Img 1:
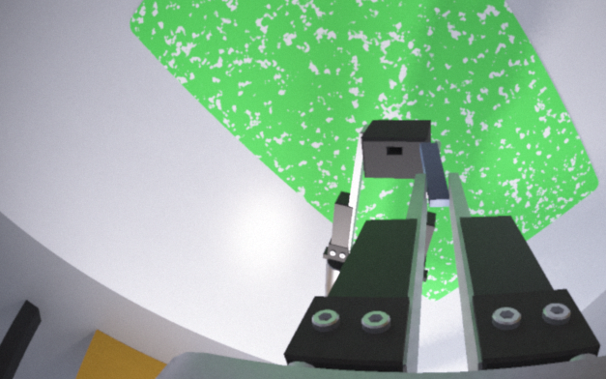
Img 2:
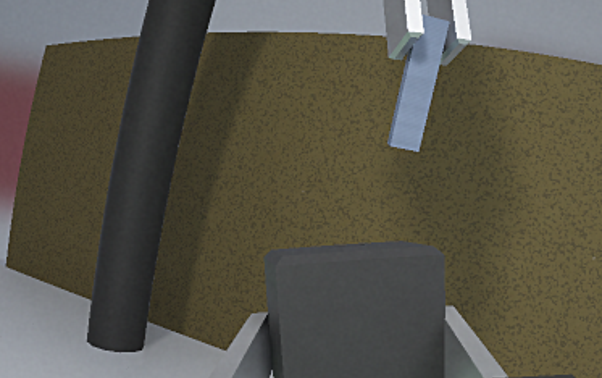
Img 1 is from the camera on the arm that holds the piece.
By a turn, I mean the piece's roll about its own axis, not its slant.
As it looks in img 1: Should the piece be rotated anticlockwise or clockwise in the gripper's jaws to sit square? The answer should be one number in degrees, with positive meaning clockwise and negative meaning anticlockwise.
-8
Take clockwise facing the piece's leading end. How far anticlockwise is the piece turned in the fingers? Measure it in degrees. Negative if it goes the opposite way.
8
